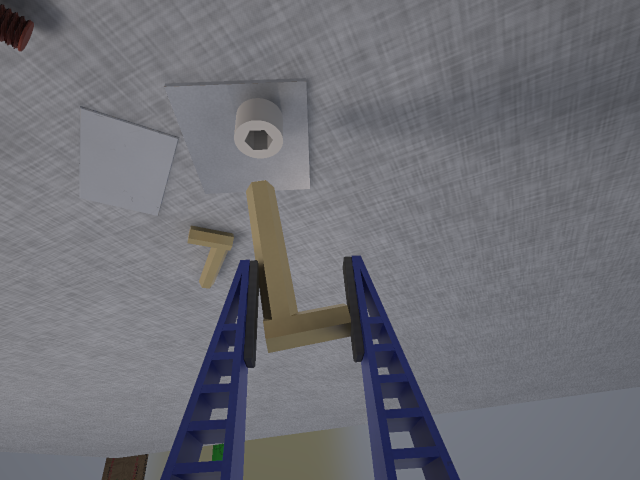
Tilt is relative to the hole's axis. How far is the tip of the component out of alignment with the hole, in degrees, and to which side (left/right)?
9 degrees, left

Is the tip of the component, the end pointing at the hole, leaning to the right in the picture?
No

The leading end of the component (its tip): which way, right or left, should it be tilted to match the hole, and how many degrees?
Right, 9°

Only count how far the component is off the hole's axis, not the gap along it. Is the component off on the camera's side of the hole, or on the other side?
the other side

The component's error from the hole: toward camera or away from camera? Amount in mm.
Away from camera, 3.1 mm.

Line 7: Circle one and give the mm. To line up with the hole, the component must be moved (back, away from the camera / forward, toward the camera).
Forward, toward the camera, 3.1 mm

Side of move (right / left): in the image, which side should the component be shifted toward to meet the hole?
Left

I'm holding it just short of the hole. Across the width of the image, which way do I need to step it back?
To the left.
